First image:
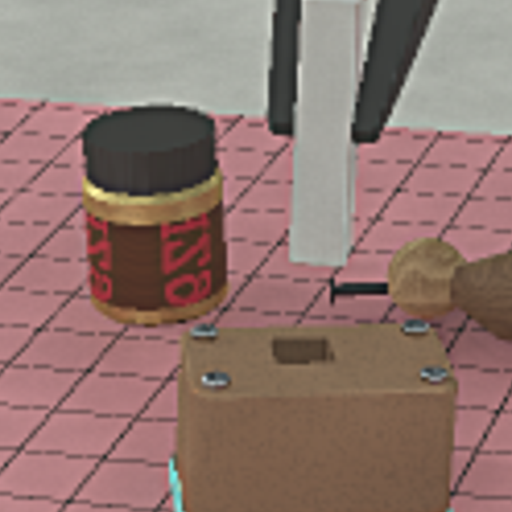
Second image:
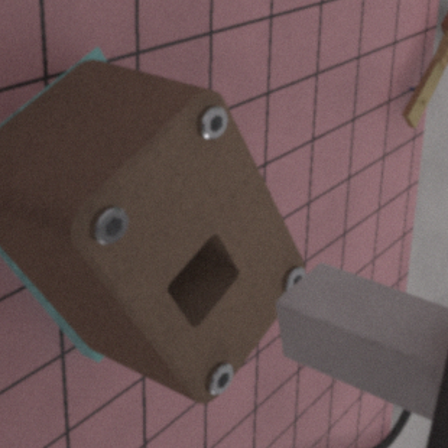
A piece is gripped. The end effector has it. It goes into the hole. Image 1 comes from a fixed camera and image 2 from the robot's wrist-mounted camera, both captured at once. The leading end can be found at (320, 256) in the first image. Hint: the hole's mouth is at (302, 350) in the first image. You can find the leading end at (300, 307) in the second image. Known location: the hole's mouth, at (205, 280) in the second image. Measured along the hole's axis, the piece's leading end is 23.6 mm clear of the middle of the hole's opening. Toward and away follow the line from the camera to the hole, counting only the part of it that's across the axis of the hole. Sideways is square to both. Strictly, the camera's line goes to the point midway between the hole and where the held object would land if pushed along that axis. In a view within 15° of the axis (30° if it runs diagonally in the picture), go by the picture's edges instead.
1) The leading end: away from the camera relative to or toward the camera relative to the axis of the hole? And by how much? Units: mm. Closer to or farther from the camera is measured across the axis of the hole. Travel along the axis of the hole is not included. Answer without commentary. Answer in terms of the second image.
Toward, 2 mm
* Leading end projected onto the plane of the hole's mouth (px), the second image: (202, 268)

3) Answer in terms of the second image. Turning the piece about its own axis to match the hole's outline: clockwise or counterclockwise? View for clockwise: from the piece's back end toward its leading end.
Counterclockwise

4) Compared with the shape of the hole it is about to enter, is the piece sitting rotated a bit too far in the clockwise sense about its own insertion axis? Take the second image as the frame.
Yes

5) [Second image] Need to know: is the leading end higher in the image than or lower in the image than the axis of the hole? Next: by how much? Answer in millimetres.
Higher, 2 mm

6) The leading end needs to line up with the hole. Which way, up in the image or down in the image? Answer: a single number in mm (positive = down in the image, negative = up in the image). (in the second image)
2
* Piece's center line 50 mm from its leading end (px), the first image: (331, 46)
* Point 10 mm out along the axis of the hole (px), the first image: (304, 310)
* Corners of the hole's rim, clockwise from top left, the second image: (215, 230), (240, 273), (194, 330), (165, 288)
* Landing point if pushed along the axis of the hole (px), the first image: (315, 351)
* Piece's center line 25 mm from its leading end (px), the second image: (421, 355)
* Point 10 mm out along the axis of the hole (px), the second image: (244, 296)

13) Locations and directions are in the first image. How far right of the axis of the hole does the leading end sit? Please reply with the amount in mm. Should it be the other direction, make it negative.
3

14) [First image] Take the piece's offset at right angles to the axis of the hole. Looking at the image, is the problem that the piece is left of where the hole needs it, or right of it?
It's right of it.

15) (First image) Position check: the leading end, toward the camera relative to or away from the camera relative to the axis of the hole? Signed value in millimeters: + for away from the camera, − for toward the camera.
0
